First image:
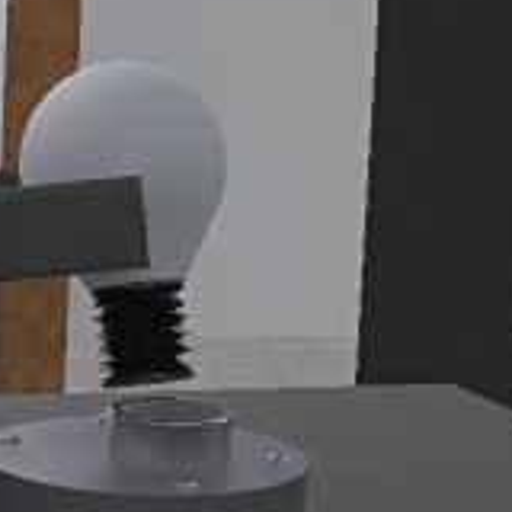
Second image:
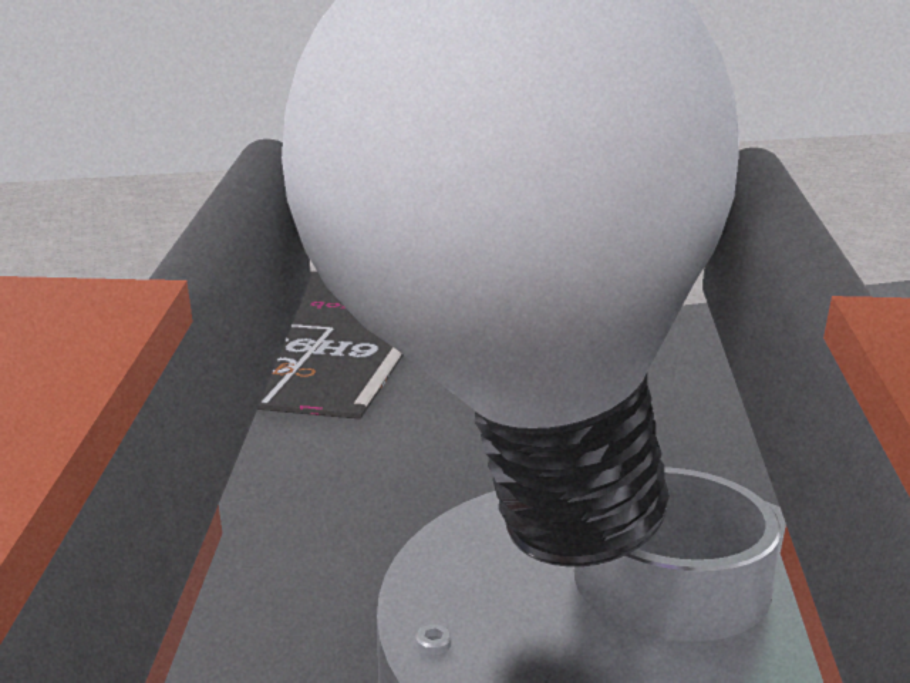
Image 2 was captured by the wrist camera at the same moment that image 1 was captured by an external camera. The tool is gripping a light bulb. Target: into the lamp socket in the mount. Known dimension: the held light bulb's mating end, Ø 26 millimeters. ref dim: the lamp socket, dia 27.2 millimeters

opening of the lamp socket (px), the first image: (171, 409)
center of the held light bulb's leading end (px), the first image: (148, 383)
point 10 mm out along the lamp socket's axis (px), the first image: (173, 371)
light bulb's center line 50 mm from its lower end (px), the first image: (127, 197)
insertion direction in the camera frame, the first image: [-0.05, 0.99, 0.11]
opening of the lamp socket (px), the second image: (677, 512)
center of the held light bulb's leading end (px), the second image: (586, 512)
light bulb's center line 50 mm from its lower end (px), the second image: (521, 219)
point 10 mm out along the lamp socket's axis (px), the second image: (683, 457)
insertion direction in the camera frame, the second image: [-0.01, 0.93, 0.36]
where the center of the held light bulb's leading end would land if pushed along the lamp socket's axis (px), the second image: (584, 532)
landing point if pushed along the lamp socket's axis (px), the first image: (147, 396)
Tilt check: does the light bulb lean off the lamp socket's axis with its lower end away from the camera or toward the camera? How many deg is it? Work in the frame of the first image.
toward, 14°
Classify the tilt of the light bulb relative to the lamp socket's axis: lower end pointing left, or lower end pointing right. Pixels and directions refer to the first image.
right
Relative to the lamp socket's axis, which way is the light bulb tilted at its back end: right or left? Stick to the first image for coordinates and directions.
left
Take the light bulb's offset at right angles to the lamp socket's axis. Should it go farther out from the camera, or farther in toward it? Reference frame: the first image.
Farther in toward the camera, 15.5 mm.
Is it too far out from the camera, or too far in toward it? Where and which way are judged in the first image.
Too far out from the camera, 15.5 mm.
